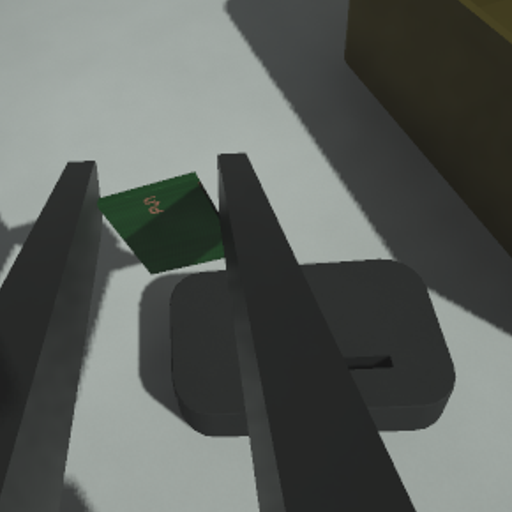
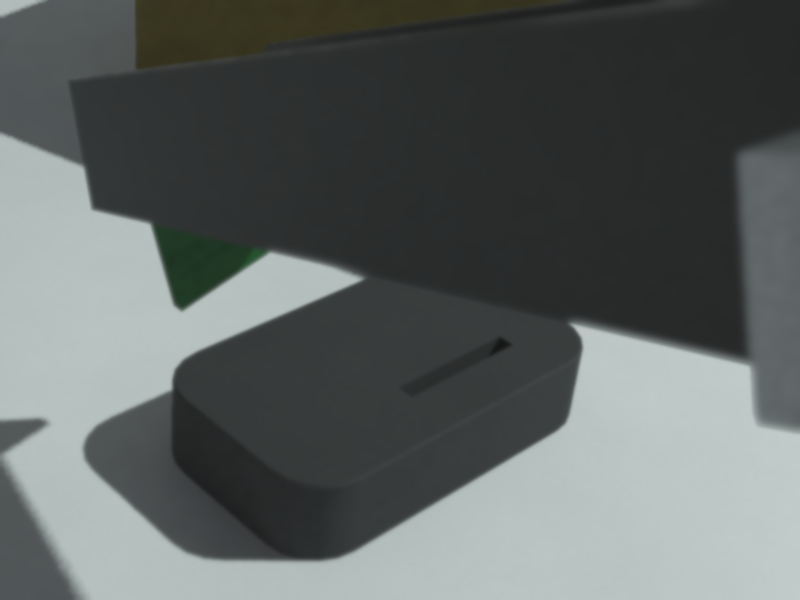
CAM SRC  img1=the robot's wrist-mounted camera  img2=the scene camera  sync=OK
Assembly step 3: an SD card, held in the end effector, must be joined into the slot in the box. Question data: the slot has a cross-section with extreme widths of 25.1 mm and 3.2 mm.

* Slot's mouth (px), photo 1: [339, 363]
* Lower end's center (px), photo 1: [194, 261]
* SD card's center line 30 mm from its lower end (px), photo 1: [147, 193]
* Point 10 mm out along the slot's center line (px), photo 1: [342, 345]
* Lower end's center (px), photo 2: [239, 268]
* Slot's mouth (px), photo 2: [457, 365]
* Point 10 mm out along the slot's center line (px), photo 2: [464, 317]
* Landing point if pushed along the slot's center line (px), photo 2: [235, 384]
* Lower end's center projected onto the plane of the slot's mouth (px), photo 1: [202, 306]
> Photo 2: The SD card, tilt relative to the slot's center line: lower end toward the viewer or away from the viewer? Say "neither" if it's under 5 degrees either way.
Away
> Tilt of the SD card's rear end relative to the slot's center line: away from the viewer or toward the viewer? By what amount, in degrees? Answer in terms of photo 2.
Toward, 11 degrees
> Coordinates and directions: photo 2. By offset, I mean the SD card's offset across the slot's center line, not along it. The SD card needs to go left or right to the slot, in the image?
Right
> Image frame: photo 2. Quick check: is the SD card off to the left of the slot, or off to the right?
It's off to the left.
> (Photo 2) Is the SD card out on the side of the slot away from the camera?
No
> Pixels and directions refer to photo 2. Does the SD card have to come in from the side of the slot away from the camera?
No
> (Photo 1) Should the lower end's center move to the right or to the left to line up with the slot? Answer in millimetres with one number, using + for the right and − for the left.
35.1
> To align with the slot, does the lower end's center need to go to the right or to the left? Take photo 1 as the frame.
Right
